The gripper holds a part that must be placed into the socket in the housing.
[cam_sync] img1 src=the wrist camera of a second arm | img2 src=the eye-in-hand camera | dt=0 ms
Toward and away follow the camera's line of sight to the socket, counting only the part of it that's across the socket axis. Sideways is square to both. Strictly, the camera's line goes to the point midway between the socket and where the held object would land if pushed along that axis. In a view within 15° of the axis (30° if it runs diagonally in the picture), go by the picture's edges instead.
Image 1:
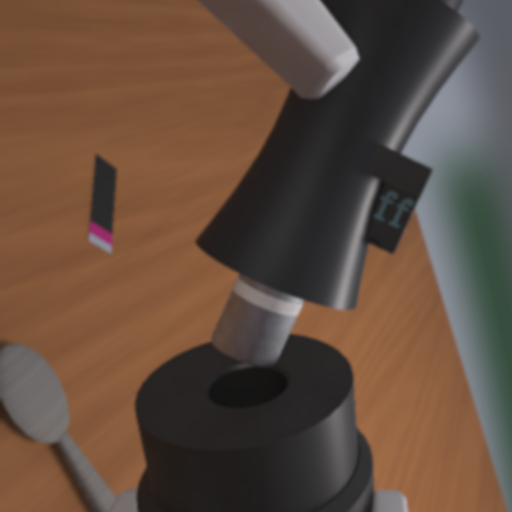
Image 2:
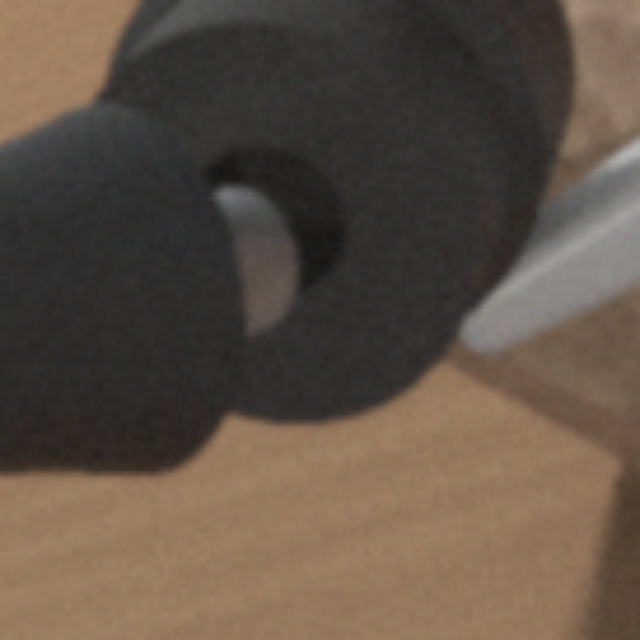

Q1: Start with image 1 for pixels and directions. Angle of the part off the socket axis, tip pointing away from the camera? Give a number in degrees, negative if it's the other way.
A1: -11
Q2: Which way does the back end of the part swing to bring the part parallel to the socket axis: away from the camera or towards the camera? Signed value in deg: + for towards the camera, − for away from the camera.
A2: 11
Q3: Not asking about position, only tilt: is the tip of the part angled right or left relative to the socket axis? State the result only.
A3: Left
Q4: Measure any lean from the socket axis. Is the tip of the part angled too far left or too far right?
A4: Too far left
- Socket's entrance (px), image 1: (247,383)
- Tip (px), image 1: (243,351)
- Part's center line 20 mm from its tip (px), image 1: (330,158)
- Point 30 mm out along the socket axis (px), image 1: (206,66)
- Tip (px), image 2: (248,258)
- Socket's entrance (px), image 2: (265,226)
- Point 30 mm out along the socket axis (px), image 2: (49,579)
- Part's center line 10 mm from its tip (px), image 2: (83,294)
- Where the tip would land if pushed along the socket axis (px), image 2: (269,224)
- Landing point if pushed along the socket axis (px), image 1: (247,385)
